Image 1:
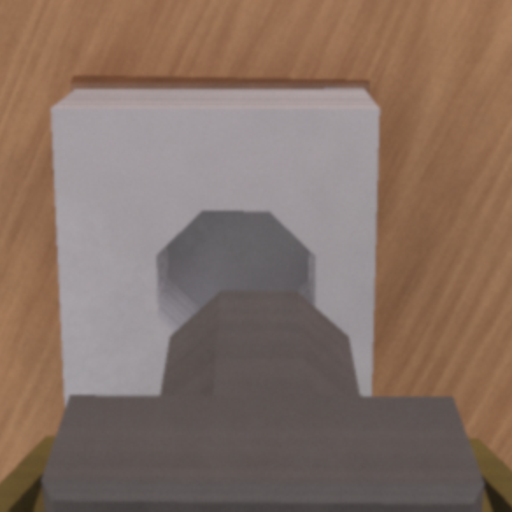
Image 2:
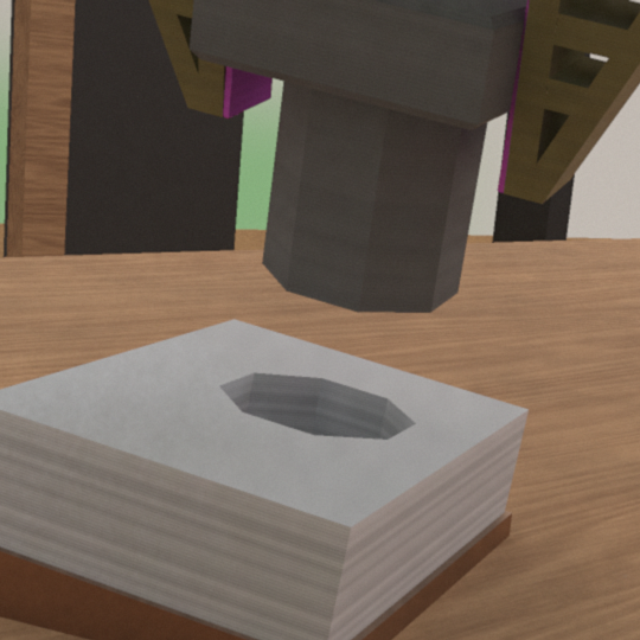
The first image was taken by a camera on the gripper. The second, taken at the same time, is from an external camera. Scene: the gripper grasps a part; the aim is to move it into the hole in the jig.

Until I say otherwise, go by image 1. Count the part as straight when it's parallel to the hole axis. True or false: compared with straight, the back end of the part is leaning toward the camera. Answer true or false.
false
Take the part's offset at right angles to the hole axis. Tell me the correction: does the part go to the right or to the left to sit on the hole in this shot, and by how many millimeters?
To the left, 3.4 millimeters
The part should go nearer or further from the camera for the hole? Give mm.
Nearer, 2.7 mm.
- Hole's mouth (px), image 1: (235, 286)
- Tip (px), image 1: (259, 367)
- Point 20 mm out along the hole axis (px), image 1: (232, 354)
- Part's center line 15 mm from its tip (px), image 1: (260, 456)
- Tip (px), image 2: (360, 278)
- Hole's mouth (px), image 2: (318, 405)
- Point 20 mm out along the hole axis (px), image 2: (347, 254)
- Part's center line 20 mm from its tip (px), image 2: (384, 118)
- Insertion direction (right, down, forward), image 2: [-0.22, 0.93, 0.29]
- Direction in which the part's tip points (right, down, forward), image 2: [-0.18, 0.89, 0.41]
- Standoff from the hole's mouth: 18.2 mm
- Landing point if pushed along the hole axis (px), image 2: (333, 416)
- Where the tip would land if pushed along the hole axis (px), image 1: (258, 304)
